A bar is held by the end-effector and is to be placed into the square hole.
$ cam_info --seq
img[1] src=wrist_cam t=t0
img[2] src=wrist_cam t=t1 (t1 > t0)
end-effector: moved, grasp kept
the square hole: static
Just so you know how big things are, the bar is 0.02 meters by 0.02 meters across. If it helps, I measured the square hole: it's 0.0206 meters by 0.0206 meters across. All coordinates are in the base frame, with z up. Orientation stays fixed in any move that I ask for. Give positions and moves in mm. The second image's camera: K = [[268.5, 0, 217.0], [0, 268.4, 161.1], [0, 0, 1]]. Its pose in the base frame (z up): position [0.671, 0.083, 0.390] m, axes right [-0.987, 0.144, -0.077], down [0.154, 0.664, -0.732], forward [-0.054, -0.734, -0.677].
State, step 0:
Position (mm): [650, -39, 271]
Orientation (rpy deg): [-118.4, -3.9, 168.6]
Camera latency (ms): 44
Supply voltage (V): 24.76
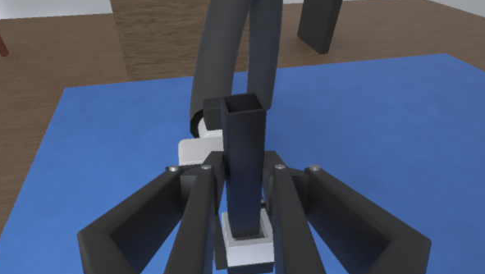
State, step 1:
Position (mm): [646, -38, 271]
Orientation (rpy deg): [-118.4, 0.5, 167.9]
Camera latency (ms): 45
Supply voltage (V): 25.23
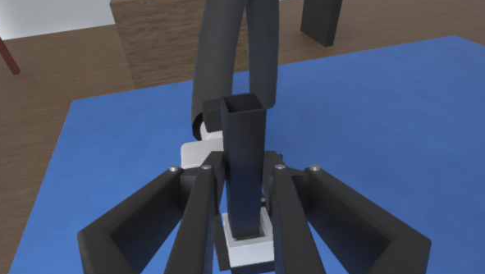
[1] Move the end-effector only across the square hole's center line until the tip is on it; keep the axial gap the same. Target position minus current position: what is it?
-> [-4, 0, 0]
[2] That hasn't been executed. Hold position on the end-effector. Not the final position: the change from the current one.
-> [0, 0, 0]
